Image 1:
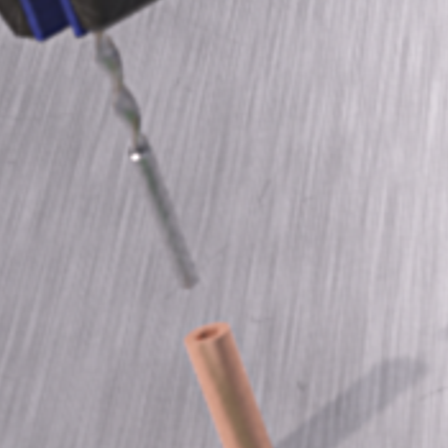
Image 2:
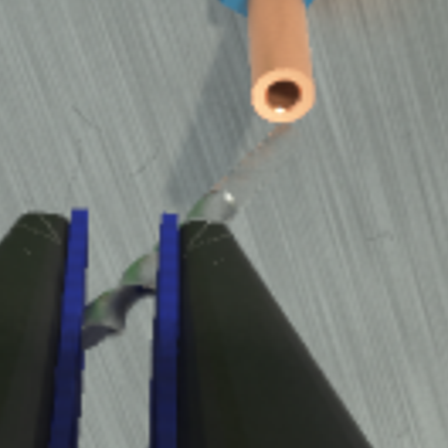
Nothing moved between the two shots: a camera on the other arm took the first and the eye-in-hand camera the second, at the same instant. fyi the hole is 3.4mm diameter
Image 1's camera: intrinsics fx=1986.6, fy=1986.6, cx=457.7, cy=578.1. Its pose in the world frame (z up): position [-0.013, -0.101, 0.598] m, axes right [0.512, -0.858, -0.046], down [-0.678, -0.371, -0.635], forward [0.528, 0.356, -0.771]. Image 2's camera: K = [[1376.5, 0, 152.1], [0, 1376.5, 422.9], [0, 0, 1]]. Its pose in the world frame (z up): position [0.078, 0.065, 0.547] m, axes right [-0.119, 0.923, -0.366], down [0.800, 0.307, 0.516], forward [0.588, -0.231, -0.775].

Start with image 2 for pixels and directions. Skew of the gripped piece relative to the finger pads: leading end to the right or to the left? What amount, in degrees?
19 degrees right
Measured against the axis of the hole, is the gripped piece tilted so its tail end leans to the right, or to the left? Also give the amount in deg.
15 degrees left
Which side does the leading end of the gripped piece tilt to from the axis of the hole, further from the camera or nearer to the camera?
further
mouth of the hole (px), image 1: (206, 333)
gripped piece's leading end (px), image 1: (188, 282)
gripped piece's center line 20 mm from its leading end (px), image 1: (148, 172)
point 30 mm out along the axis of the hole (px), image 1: (129, 120)
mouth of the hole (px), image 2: (283, 95)
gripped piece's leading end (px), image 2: (287, 138)
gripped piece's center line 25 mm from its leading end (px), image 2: (214, 211)
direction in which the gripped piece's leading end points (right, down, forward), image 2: [0.32, -0.42, 0.85]
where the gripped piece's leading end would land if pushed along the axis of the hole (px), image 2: (283, 95)
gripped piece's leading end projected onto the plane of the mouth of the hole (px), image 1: (206, 333)
